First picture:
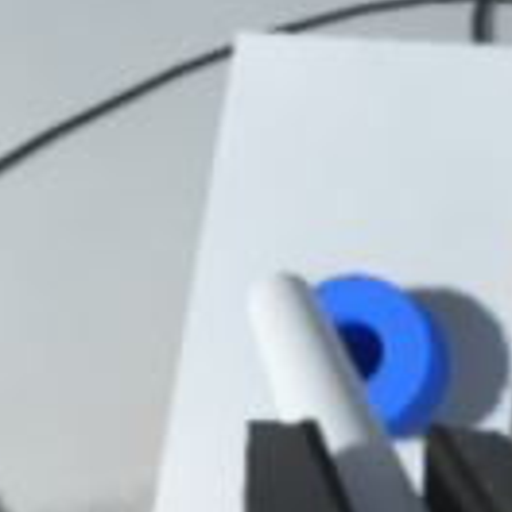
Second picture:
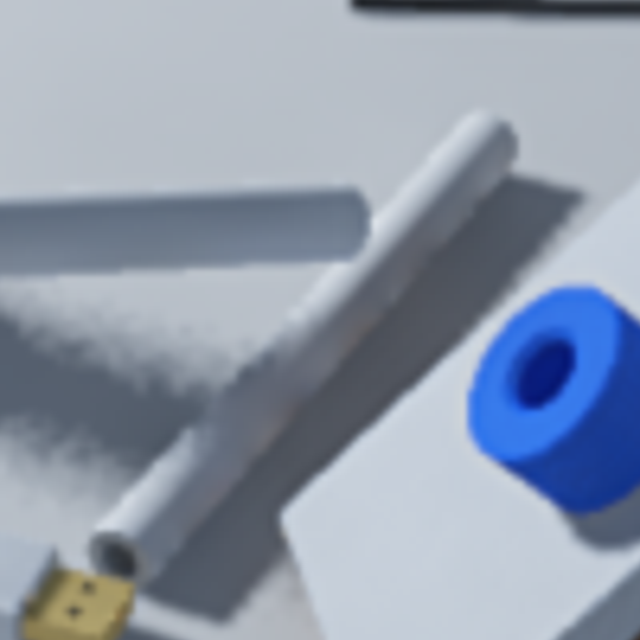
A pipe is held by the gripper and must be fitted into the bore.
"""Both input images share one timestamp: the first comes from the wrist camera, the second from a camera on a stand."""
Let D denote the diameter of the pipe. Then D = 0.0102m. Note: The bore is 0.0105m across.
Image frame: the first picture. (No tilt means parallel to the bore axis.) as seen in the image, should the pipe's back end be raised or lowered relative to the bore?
it should be raised.

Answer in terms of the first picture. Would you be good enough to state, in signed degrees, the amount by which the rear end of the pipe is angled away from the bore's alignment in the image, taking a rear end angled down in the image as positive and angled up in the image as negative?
+24°
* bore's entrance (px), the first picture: (351, 351)
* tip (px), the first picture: (283, 306)
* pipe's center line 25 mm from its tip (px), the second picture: (197, 227)
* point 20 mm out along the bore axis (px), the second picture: (437, 293)
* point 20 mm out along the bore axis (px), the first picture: (317, 328)
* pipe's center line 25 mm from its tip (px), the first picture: (299, 346)
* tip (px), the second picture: (342, 221)
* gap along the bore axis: 38.1 mm
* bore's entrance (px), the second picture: (540, 370)
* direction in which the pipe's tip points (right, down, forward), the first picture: [0.03, -0.11, 0.99]
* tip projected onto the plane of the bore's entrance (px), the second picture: (540, 369)

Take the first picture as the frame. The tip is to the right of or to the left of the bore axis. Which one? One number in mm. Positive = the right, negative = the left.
0.0

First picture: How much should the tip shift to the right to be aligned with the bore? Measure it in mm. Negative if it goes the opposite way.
0.0
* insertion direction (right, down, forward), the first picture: [0.40, 0.29, 0.87]
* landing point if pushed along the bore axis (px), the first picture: (351, 350)

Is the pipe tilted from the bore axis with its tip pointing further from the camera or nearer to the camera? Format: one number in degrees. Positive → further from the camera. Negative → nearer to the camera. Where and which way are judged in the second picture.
19

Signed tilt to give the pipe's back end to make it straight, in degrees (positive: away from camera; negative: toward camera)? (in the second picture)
+19°
